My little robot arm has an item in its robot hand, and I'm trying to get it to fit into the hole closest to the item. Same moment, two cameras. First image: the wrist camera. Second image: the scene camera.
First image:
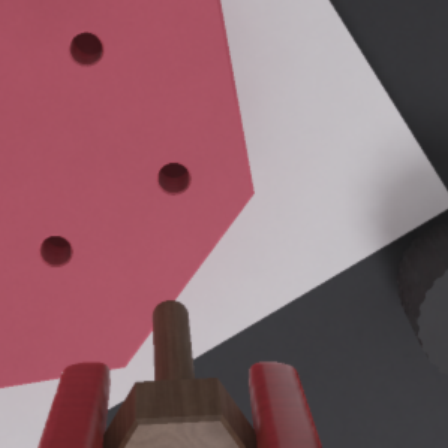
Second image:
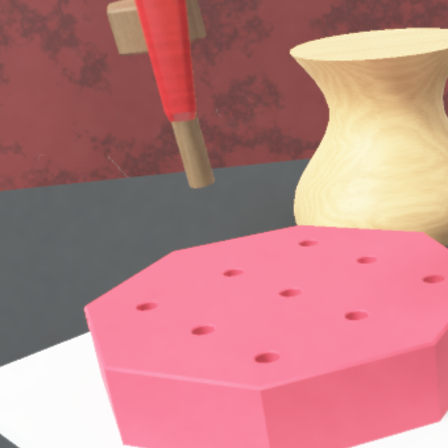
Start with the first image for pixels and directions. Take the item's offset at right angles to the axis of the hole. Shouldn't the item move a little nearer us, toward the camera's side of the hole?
Yes
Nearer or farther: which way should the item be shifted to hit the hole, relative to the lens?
Nearer
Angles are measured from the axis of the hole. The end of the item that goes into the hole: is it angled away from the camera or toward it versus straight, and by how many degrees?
Toward the camera, 5°
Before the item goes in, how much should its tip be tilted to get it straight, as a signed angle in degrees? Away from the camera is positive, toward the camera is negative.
+5°
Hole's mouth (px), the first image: (173, 178)
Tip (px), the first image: (170, 316)
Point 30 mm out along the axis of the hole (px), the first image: (172, 235)
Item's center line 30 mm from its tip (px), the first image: (178, 440)
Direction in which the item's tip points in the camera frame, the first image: [-0.04, -0.31, 0.95]
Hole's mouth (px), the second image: (267, 356)
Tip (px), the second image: (202, 183)
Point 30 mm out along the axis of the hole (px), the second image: (248, 236)
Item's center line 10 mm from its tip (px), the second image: (189, 138)
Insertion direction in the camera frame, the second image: [0.08, 0.89, 0.45]
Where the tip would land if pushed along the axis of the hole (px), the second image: (234, 362)
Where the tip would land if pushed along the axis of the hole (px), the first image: (172, 218)
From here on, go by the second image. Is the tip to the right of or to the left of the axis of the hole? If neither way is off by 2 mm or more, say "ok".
Left
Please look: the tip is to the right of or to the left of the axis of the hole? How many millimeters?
Left, 8 mm
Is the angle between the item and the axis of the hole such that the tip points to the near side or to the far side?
Far side
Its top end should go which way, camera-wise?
Away from the camera.
